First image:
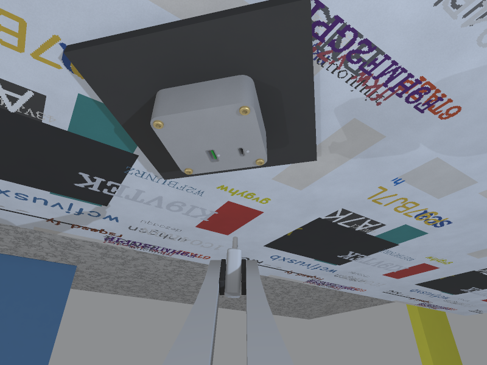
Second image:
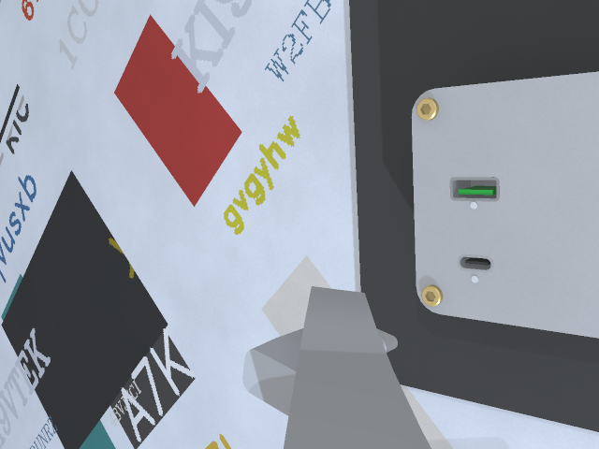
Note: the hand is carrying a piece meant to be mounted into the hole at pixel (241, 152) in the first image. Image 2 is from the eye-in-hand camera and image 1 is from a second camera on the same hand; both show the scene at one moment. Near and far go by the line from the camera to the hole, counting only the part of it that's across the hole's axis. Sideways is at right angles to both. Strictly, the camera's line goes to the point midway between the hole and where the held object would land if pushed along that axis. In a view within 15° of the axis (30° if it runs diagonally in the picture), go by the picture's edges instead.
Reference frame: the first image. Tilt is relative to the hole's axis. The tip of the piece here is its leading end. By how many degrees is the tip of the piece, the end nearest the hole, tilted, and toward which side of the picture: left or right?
2° to the right
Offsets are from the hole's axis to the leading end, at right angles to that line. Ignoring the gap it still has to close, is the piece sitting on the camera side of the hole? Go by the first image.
Yes
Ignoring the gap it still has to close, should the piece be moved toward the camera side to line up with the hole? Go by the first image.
No
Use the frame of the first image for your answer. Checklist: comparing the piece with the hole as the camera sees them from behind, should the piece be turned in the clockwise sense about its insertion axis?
No
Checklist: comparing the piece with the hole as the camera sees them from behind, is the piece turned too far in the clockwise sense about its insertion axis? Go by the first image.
Yes
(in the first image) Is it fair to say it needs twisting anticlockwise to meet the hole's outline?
Yes
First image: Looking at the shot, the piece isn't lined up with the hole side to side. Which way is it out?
Left
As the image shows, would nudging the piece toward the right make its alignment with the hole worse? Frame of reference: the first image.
No
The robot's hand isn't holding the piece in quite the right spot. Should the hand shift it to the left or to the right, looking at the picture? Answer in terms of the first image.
It should shift it to the right.
